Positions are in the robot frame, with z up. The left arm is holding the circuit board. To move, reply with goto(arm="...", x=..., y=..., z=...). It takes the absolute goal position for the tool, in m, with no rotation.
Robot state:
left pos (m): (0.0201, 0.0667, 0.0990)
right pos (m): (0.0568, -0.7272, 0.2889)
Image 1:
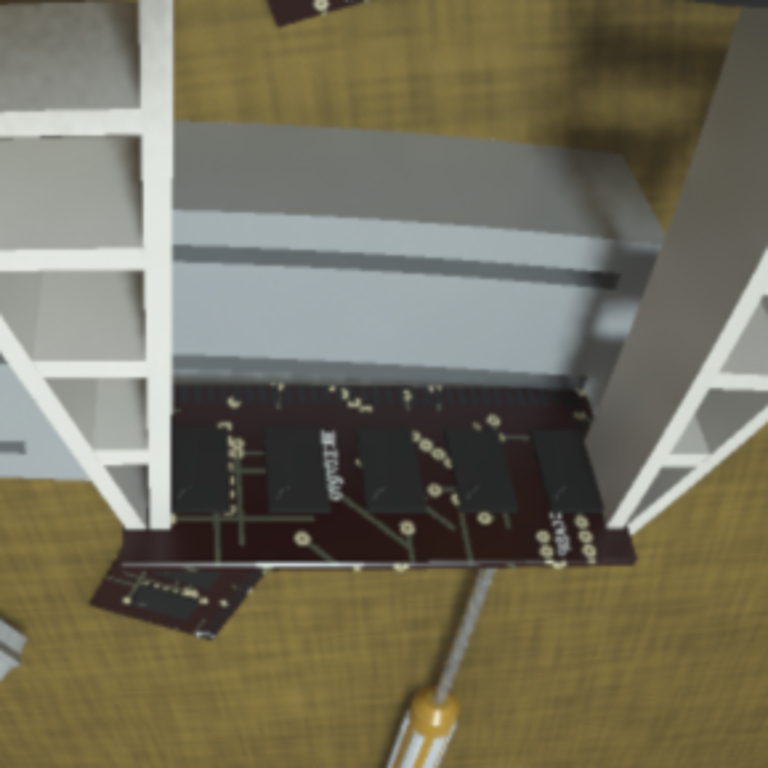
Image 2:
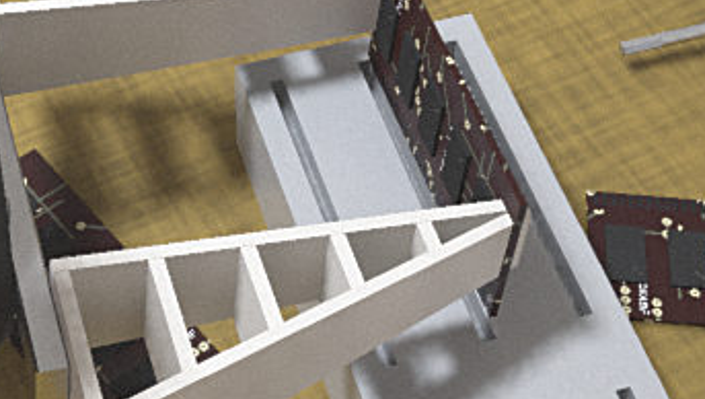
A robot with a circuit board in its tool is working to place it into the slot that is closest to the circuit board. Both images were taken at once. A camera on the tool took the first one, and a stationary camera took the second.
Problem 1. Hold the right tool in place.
goto(arm="right", x=0.0568, y=-0.7272, z=0.2889)
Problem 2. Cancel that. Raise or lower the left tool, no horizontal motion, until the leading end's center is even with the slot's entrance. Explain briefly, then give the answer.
Now at (0.0201, 0.0667, 0.0990)
Move by (0.0000, 0.0000, -0.0028)
x: 0.0201 + 0.0000 = 0.0201
y: 0.0667 + 0.0000 = 0.0667
z: 0.0990 - 0.0028 = 0.0962
Answer: goto(arm="left", x=0.0201, y=0.0667, z=0.0962)
